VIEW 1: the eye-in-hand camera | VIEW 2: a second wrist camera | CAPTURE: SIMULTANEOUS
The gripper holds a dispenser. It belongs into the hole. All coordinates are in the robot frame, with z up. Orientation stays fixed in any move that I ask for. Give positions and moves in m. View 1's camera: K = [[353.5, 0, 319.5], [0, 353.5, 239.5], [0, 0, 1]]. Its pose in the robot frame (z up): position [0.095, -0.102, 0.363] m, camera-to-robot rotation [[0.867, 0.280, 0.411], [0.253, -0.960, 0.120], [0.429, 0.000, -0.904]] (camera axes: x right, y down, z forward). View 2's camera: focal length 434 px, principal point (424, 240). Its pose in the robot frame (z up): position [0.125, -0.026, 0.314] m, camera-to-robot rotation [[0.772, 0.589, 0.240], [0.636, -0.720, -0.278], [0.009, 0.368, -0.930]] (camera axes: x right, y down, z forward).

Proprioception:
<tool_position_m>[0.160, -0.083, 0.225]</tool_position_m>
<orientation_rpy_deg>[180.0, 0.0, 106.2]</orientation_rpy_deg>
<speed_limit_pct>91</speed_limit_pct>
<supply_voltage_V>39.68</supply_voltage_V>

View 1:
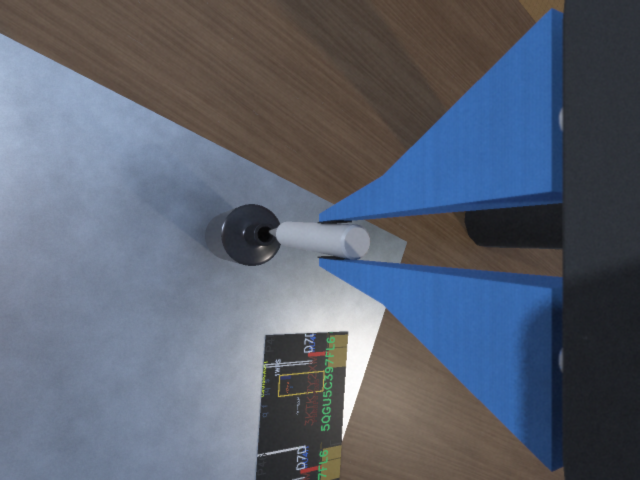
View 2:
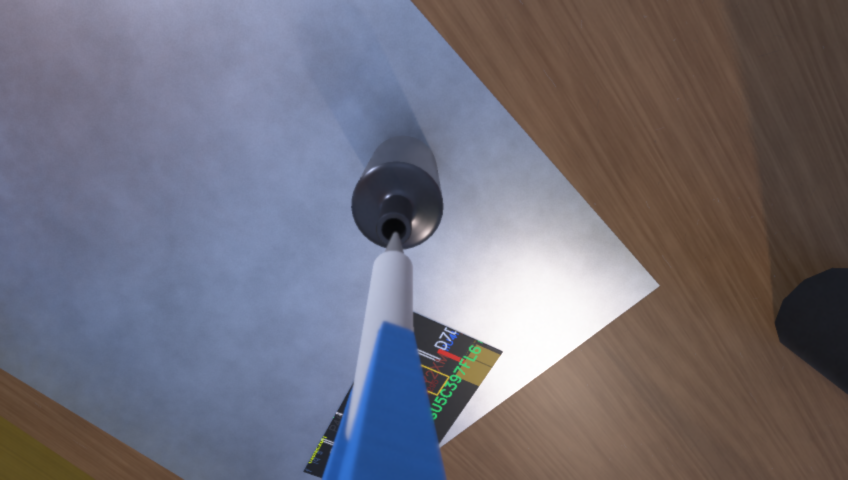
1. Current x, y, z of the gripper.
[0.160, -0.083, 0.225]
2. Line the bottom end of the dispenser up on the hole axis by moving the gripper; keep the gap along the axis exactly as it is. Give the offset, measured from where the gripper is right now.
[0.000, -0.002, 0.000]
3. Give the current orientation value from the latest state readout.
[180.0, 0.0, 106.2]
